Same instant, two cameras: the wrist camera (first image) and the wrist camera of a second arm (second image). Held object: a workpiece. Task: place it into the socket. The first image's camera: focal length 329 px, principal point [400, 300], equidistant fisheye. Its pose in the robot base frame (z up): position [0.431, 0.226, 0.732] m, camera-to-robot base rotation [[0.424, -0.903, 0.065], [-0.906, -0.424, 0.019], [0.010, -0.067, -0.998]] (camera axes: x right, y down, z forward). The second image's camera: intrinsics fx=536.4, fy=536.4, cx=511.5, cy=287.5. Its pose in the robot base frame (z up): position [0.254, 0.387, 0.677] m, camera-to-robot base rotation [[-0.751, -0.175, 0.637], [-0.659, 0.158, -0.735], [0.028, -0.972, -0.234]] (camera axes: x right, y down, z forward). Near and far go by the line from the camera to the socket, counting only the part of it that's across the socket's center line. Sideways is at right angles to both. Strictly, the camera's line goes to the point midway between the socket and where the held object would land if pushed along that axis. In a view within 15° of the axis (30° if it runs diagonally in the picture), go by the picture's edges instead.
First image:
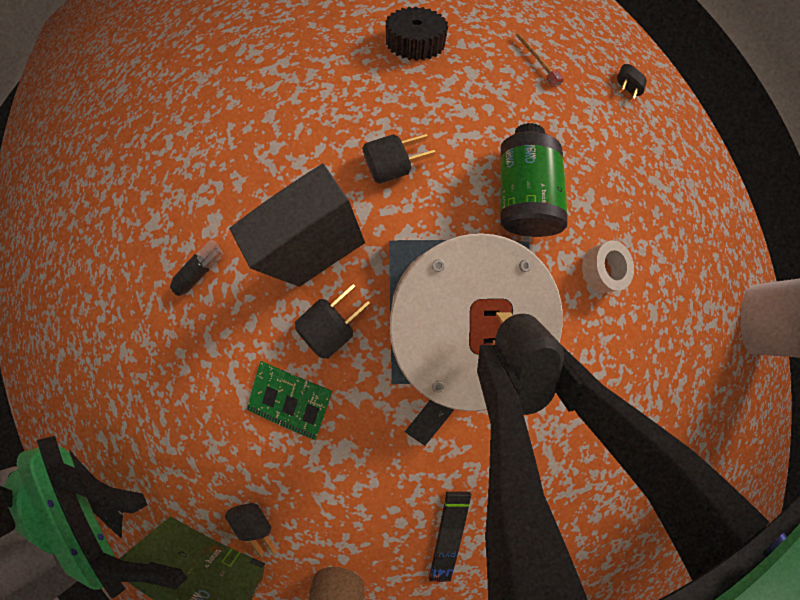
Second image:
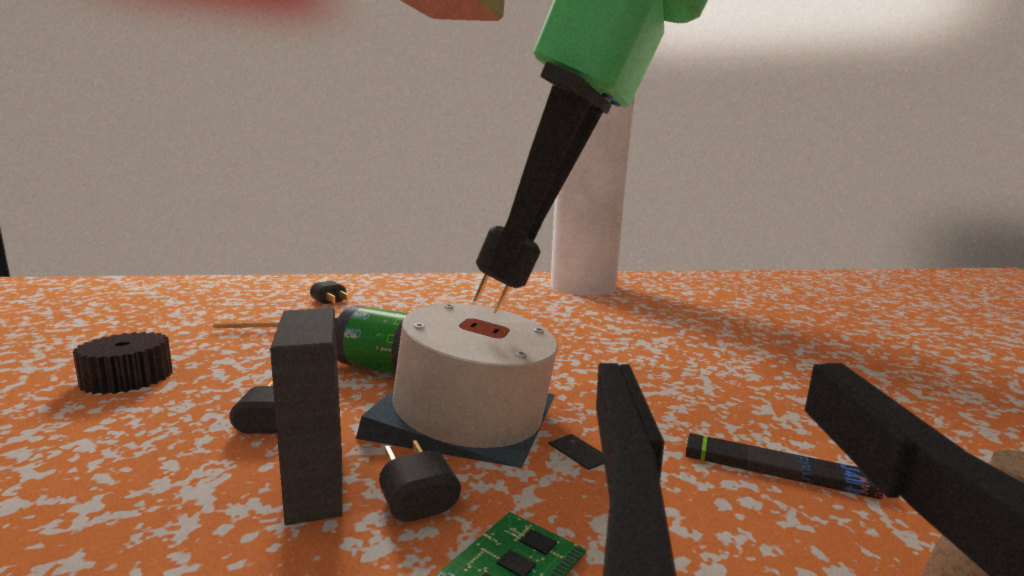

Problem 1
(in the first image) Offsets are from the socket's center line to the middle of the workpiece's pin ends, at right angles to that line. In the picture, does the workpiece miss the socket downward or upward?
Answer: It misses upward in the picture.
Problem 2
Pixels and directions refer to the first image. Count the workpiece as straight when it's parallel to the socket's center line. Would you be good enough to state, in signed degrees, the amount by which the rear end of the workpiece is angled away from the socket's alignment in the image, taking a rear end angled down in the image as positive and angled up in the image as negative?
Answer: +12°
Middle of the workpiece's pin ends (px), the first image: [501, 328]
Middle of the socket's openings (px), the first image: [491, 327]
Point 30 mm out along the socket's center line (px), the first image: [514, 341]
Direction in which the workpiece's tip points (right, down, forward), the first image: [0.00, -0.32, 0.95]
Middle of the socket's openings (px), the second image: [484, 328]
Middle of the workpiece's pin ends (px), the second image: [485, 306]
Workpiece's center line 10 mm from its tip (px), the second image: [493, 290]
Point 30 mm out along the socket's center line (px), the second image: [494, 275]
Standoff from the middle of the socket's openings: 12.0 mm
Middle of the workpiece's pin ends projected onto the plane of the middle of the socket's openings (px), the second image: [482, 326]
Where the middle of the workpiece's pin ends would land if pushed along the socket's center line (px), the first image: [493, 323]
